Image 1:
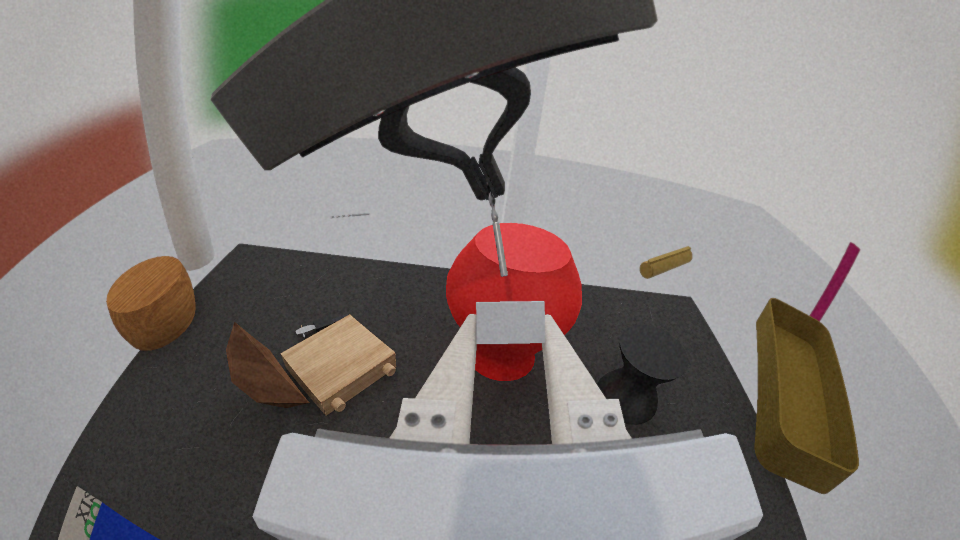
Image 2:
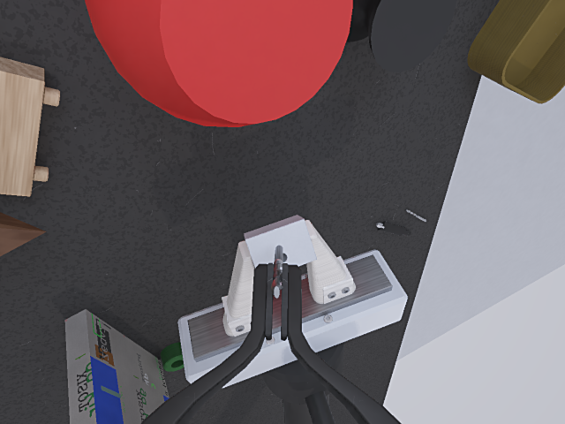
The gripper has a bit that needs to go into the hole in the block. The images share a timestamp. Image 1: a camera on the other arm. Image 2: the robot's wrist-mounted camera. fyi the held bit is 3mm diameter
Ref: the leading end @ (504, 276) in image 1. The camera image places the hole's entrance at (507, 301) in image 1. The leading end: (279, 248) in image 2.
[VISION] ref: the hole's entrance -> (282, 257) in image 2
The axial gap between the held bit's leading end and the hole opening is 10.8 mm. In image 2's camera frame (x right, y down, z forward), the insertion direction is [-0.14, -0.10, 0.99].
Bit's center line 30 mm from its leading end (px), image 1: (493, 208)
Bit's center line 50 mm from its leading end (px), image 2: (276, 289)
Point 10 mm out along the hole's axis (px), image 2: (285, 263)
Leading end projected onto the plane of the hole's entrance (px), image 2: (275, 243)
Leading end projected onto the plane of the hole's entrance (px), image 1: (504, 302)
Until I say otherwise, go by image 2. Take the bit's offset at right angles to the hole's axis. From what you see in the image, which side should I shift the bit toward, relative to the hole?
The right
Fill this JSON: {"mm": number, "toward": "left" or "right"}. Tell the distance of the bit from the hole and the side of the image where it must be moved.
{"mm": 3, "toward": "right"}
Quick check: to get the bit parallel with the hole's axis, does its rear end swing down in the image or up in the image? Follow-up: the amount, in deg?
0 degrees
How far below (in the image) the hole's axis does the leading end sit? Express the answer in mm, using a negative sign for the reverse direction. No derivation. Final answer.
-6
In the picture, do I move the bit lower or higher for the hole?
Move it lower in the picture.
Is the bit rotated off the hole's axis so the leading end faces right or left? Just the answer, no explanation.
Right
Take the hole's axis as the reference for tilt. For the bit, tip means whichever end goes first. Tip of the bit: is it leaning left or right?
Right.
